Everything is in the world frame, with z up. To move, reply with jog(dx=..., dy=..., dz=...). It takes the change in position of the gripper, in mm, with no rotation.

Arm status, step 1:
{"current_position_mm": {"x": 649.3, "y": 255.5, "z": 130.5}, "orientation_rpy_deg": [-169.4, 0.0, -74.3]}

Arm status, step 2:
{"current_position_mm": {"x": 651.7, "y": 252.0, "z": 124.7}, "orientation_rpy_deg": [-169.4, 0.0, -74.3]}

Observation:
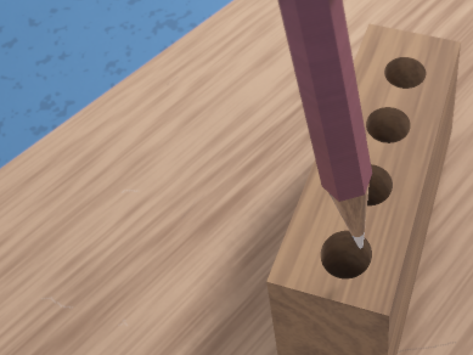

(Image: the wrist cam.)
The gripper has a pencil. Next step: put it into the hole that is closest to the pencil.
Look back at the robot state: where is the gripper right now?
{"x": 651.7, "y": 252.0, "z": 124.7}
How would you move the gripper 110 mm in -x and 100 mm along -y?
jog(dx=-110.0, dy=-100.0, dz=0.0)
